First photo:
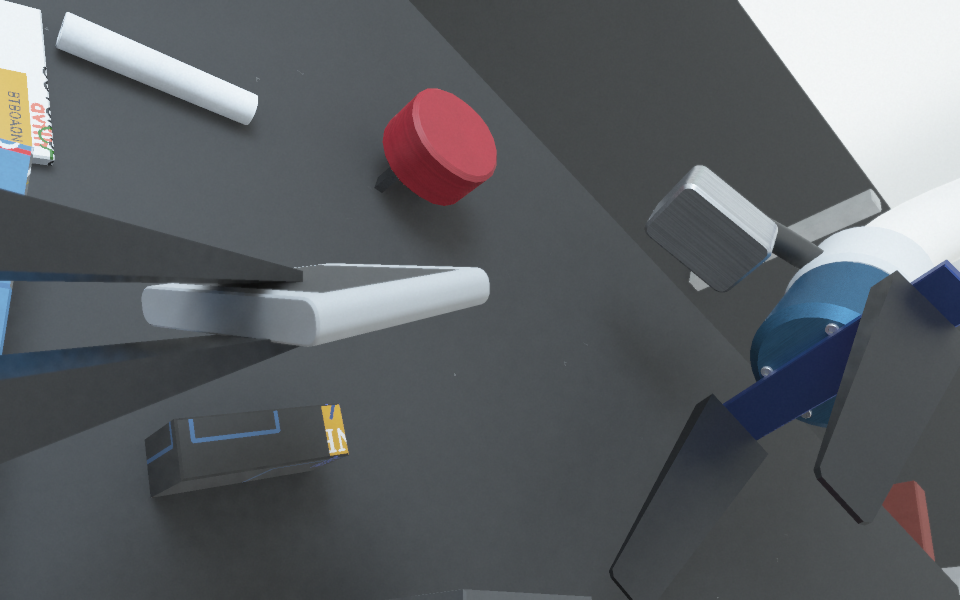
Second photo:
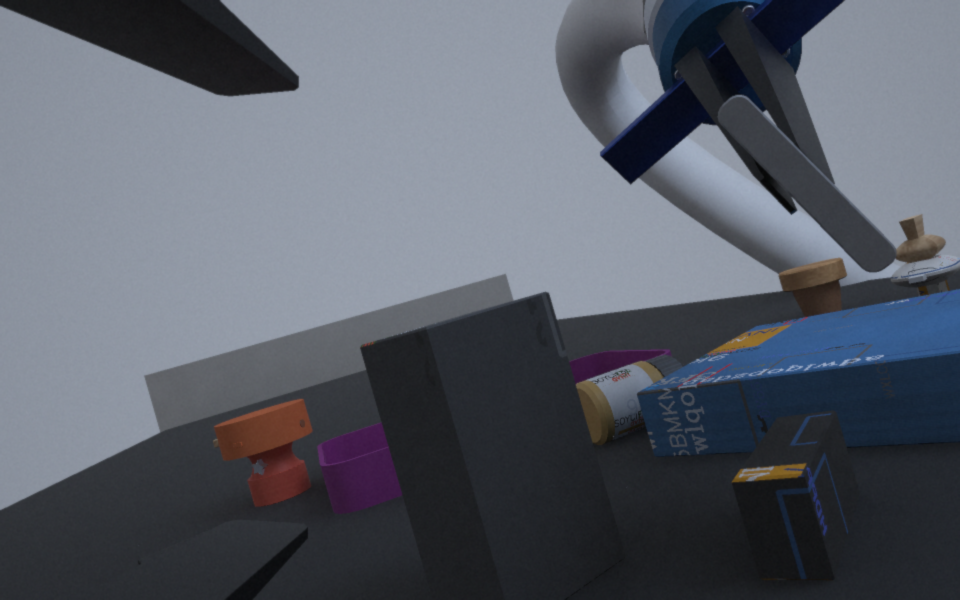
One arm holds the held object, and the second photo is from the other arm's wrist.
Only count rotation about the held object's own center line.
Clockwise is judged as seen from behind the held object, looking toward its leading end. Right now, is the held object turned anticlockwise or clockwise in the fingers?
Clockwise
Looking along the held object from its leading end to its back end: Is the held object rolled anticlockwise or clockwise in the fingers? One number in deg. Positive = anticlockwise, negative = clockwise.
3
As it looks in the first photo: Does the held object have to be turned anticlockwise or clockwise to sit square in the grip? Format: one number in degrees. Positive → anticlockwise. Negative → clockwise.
3
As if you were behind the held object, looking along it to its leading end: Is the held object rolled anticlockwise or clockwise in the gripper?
Clockwise
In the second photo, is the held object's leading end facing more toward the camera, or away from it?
Toward
